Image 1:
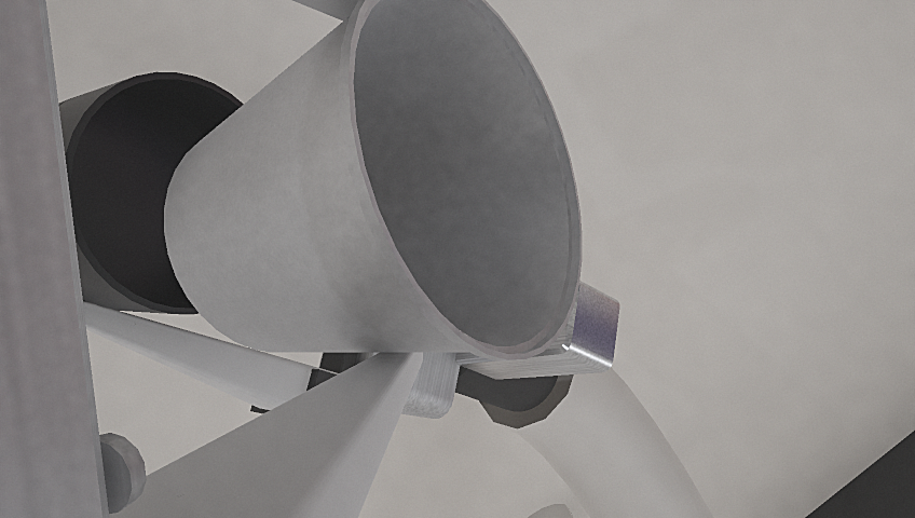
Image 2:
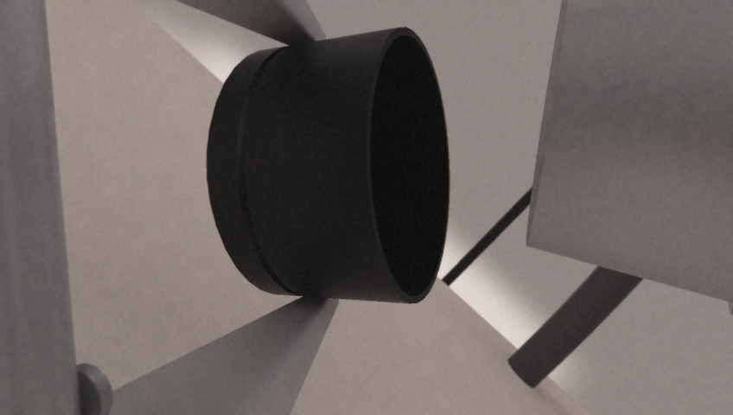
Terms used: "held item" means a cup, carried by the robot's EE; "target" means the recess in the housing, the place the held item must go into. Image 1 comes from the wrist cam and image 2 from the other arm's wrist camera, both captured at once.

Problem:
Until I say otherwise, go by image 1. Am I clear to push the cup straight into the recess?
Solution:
Not yet. Tilt the cup's back end 11° toward the bottom of the picture, pivoting on its leading end. Shift the cup 12.6 mm toward the top of the picture. Then push it straight in.
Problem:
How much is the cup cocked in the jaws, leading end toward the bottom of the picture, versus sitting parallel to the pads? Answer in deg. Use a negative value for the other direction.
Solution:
13
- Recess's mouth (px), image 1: [193, 194]
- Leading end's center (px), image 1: [274, 237]
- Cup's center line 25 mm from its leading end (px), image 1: [347, 212]
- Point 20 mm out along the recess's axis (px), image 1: [241, 188]
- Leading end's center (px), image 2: [547, 108]
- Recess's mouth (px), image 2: [418, 167]
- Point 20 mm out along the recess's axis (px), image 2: [506, 163]
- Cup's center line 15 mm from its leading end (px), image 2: [631, 115]
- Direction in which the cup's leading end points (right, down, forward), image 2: [-0.94, -0.14, 0.30]
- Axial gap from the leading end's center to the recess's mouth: 28.9 mm
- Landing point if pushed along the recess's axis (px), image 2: [407, 120]
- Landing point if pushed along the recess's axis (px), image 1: [203, 241]
